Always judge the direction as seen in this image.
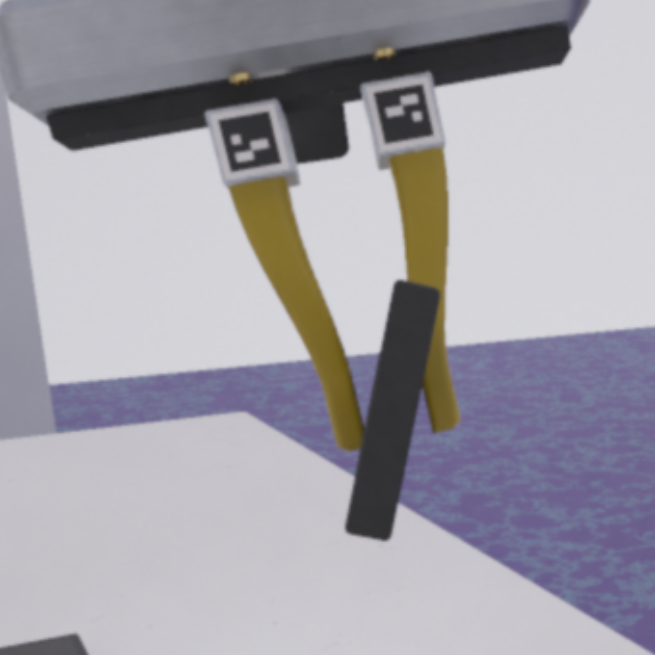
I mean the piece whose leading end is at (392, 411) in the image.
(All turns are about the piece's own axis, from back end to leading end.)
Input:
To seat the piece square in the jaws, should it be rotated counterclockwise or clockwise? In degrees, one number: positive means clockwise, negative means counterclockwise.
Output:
-24
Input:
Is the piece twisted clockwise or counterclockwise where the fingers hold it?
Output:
Clockwise
